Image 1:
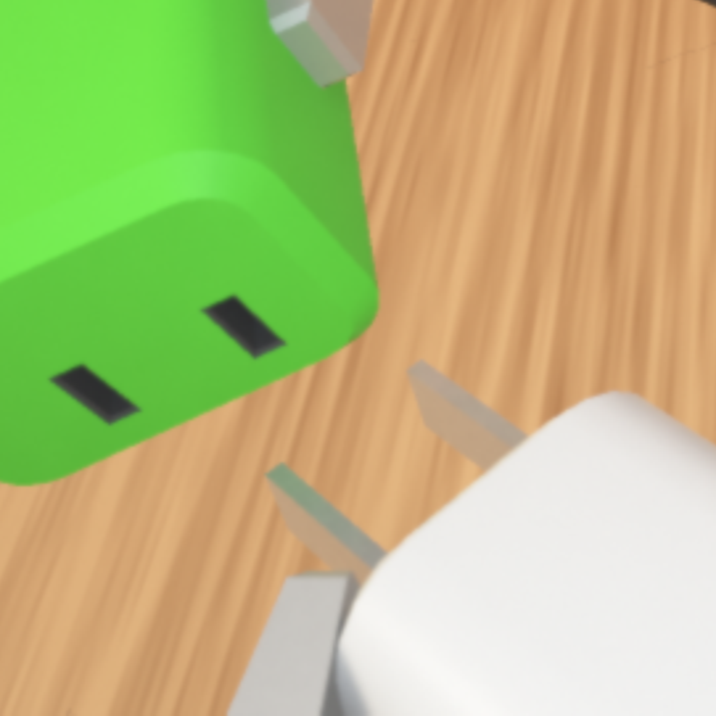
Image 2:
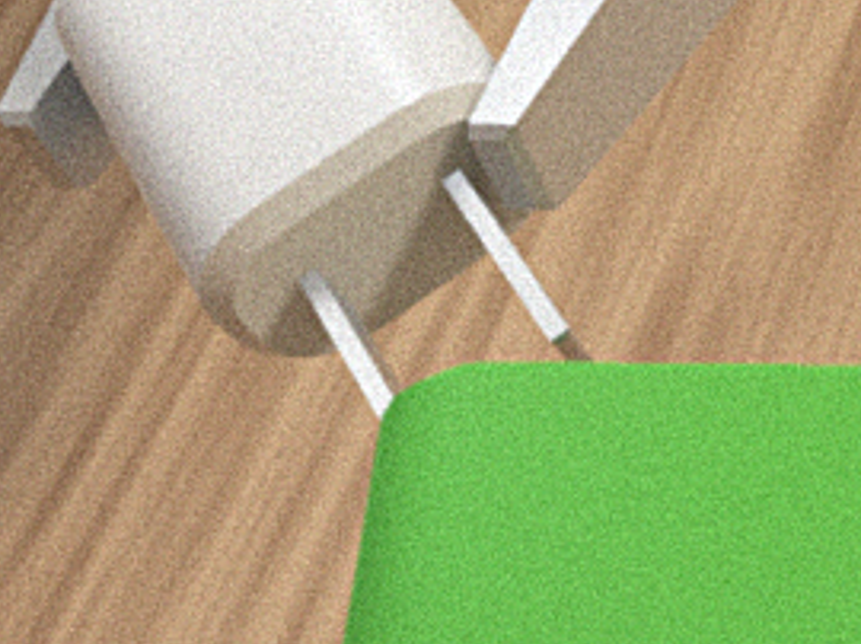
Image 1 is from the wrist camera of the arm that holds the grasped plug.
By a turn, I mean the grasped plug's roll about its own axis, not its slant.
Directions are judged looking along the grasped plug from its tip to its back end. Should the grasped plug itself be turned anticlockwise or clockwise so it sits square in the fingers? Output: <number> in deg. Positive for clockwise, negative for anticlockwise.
-9
